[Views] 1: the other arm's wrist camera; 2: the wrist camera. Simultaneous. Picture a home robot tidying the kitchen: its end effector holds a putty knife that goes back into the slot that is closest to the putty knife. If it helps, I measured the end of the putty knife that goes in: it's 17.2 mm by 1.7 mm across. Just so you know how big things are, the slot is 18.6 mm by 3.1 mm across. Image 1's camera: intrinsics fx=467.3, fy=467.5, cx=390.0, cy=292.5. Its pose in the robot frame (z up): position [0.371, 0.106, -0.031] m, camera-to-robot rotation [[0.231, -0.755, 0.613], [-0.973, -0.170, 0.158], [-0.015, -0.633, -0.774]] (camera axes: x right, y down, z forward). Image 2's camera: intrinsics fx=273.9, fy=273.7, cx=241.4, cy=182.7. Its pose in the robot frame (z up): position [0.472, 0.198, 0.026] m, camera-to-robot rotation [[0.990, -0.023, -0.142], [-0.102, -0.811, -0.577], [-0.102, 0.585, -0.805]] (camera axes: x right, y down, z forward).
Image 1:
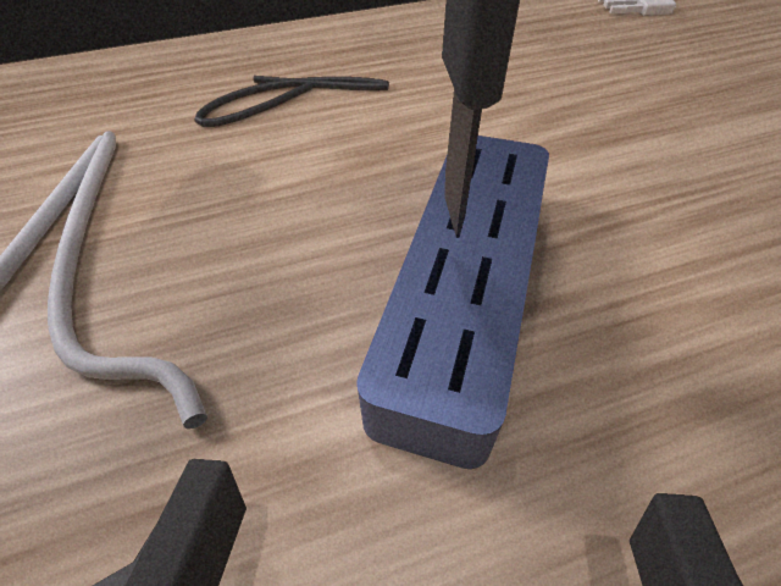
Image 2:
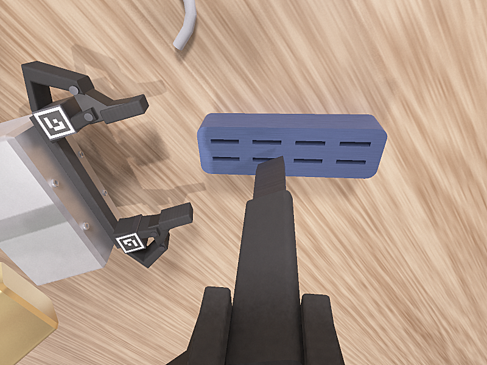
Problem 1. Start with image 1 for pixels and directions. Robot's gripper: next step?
Turn the putty knife 24° clockwise, as seen from its back end. Move the putty knife 3 mm to the left and 2 mm toward the viewer. Then push it straight in.
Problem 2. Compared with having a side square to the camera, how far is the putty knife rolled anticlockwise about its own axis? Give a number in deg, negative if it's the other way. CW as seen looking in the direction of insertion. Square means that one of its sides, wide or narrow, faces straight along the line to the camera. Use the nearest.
16
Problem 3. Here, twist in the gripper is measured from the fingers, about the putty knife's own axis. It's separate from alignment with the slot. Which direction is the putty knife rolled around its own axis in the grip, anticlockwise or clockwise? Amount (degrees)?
Anticlockwise, 24°
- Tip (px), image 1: [451, 217]
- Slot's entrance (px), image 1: [437, 270]
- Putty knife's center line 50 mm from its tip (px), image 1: [478, 7]
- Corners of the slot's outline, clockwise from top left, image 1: [439, 247], [449, 249], [434, 295], [423, 292]
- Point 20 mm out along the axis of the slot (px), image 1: [441, 218]
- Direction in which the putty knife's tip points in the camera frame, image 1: [0.00, 0.63, 0.78]
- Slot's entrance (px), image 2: [266, 142]
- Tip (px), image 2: [270, 160]
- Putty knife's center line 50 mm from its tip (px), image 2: [268, 219]
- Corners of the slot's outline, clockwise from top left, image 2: [252, 139], [281, 140], [281, 144], [252, 144]
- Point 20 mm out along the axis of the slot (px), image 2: [265, 158]
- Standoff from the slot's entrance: 19 mm
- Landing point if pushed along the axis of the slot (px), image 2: [270, 145]
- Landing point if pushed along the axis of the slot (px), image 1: [446, 265]
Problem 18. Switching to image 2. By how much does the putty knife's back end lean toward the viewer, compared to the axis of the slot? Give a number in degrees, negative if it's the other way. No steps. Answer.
-1
